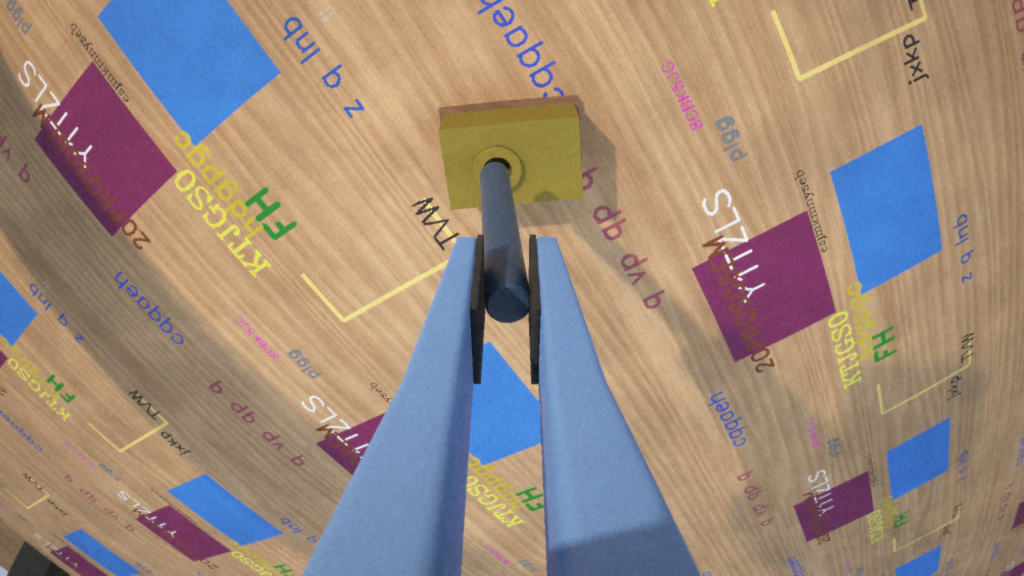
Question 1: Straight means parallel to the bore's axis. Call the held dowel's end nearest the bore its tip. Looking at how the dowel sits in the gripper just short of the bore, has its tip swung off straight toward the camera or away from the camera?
Its tip has swung 3° away from the camera.
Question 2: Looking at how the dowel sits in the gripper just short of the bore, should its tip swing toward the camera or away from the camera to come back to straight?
Its tip should swing 3° toward the camera.
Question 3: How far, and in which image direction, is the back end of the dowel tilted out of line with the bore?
3° to the right
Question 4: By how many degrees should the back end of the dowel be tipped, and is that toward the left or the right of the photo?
3°, toward the left.
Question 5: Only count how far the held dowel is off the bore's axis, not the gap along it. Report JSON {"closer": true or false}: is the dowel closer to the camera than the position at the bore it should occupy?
{"closer": true}
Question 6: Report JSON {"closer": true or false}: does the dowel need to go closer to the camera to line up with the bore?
{"closer": false}
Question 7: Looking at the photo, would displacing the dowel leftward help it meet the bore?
No
